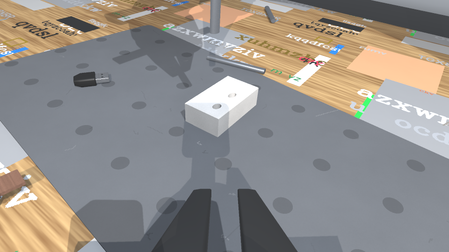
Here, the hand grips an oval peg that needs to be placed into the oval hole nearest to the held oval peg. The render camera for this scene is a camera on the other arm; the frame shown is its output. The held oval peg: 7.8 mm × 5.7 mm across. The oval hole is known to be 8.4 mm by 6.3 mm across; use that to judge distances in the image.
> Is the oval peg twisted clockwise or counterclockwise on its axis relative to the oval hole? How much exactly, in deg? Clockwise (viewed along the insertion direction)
Unclear from this view: probably between 13.0° clockwise and 28.0° counterclockwise. A closer look or another angle would help.

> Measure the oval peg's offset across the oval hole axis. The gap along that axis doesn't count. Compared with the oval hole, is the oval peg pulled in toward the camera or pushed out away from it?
Pushed out

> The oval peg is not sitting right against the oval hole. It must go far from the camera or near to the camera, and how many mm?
Near to the camera, by 3.9 mm.

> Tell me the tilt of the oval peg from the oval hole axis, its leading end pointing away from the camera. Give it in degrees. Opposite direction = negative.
0.0

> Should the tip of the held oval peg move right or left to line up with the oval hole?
right

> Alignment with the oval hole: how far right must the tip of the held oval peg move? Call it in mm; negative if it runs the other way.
3.8
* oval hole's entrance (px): [216, 106]
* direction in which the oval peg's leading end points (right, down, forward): [-0.05, 0.79, 0.61]
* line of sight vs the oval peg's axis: 69.5°
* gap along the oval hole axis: 58.1 mm
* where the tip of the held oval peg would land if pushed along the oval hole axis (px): [212, 103]
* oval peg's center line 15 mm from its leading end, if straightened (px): [215, 9]
